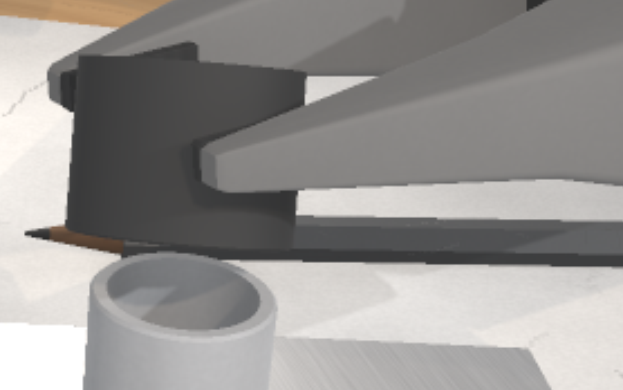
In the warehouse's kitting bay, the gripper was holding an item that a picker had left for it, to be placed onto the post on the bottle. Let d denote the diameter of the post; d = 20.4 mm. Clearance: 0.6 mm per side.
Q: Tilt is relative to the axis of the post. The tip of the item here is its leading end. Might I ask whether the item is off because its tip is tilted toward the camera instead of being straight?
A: Yes

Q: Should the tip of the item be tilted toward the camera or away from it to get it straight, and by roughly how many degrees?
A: Away from the camera, 21.9°

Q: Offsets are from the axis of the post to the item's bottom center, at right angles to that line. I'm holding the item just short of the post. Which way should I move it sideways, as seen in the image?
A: Right.

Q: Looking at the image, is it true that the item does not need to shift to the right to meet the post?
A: No

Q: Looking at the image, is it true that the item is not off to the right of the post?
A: Yes

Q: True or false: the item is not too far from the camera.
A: True

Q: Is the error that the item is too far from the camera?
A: No
